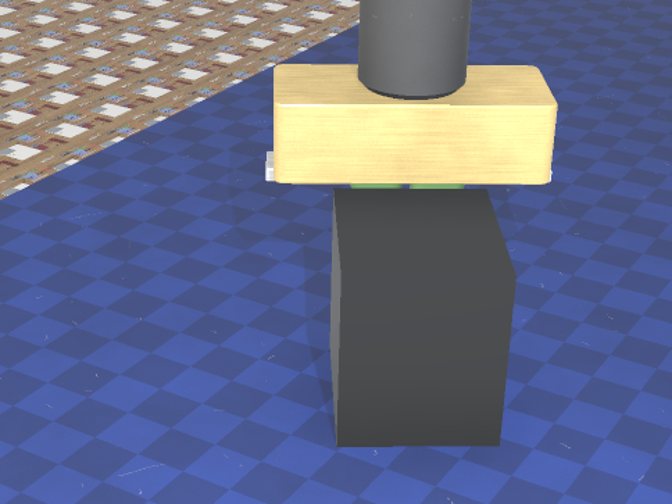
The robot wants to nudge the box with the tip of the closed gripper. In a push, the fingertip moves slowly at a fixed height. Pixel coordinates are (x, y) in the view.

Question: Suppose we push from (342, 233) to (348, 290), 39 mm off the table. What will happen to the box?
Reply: It slides, and turns counterclockwise by about 5° (seen from above).
